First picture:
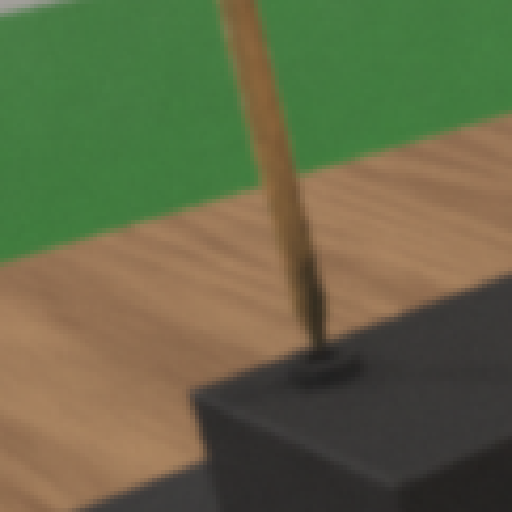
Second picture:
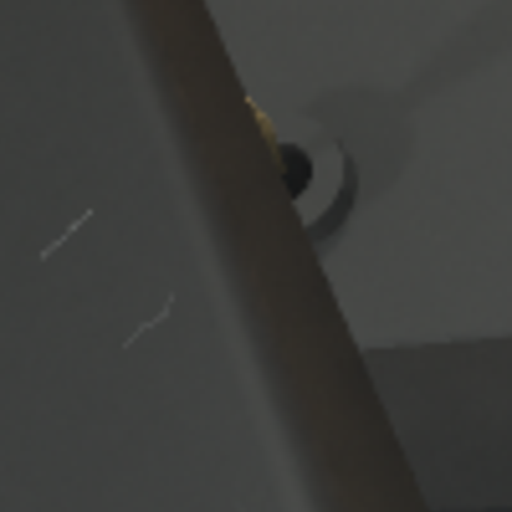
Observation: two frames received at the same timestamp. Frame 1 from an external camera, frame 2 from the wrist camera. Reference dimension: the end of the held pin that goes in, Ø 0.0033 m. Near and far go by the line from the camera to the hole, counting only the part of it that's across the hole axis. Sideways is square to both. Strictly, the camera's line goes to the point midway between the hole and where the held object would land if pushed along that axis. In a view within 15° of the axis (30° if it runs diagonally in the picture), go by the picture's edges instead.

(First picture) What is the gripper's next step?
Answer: It's lined up and straight, so guide it straight in.

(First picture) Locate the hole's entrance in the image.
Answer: (321, 355)

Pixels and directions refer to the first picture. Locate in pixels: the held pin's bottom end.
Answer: (321, 354)

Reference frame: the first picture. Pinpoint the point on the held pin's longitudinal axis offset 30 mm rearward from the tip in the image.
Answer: (252, 68)

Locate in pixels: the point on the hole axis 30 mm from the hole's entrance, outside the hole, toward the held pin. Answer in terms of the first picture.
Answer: (253, 68)

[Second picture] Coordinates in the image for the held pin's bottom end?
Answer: (280, 171)

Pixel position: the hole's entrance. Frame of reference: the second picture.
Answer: (282, 172)

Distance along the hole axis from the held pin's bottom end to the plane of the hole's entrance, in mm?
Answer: 0 mm

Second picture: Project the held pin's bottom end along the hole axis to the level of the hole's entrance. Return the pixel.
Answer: (281, 172)

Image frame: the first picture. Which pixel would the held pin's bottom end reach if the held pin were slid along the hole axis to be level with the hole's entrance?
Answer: (321, 355)
